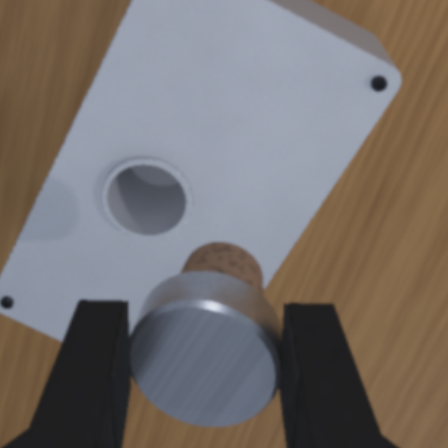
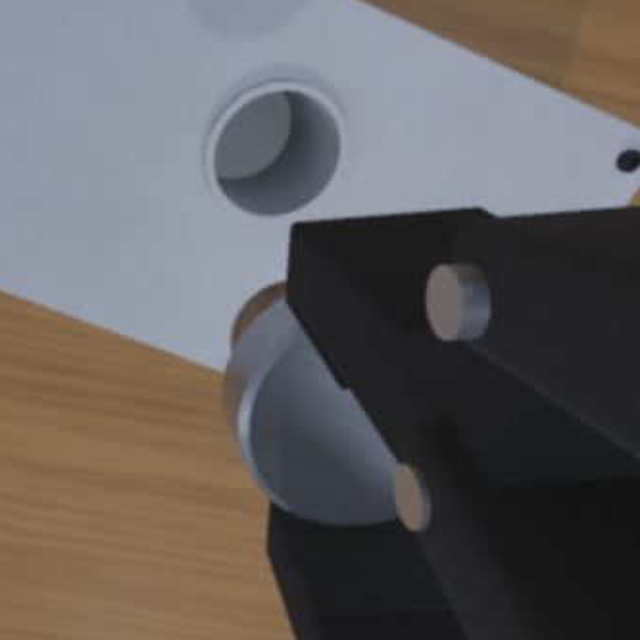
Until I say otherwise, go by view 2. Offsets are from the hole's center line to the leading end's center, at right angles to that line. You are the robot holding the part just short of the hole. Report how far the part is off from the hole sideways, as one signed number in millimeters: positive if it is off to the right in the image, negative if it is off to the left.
-2 mm

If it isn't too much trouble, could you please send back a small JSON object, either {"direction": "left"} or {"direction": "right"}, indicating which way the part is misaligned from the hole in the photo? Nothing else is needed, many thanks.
{"direction": "left"}

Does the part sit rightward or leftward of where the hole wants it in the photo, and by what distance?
Leftward, 2 mm

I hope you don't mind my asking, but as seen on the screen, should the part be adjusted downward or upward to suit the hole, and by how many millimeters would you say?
Upward, 23 mm

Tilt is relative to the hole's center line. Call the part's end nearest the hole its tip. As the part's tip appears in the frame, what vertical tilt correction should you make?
Tip tilted up

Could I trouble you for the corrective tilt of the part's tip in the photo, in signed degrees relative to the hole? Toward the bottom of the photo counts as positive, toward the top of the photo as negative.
-5°

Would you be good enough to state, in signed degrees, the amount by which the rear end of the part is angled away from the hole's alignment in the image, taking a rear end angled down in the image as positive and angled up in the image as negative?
-5°
